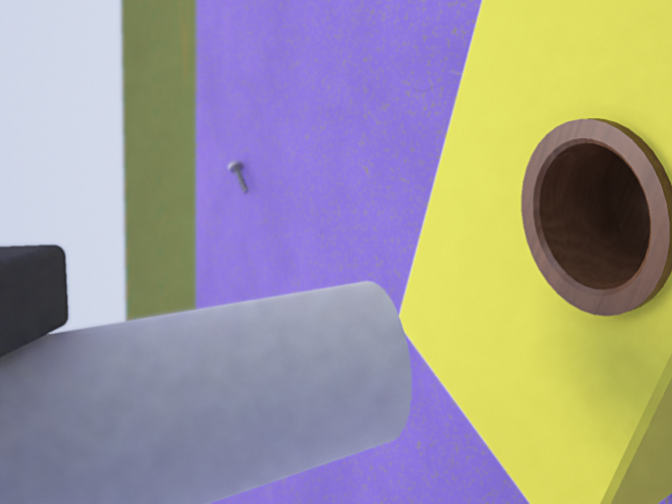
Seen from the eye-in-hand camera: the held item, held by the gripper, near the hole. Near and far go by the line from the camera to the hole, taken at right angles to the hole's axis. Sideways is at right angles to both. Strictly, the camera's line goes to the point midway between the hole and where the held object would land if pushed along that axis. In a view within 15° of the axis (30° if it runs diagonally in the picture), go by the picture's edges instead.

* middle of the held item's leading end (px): (374, 359)
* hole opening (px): (586, 216)
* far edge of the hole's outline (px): (539, 232)
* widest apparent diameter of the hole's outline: 150 px
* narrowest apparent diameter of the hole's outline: 108 px
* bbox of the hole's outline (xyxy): [536, 143, 646, 290]
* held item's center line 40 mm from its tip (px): (72, 434)
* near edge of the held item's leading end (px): (409, 353)
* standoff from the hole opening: 30.7 mm
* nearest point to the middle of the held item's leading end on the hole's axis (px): (437, 247)
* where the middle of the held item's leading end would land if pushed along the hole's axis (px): (516, 313)
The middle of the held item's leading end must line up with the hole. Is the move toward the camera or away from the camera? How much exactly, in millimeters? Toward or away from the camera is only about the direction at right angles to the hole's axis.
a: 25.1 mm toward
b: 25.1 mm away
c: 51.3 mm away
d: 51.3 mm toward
a
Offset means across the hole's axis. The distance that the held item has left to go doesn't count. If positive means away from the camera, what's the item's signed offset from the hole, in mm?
+25.1 mm
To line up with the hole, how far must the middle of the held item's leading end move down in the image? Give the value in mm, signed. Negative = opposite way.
-13.2
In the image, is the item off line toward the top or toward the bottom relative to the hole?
Toward the bottom
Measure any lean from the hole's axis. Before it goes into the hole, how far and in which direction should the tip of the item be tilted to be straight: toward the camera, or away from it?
2° away from the camera
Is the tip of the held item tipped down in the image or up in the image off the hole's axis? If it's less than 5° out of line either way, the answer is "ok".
ok
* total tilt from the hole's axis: 4°
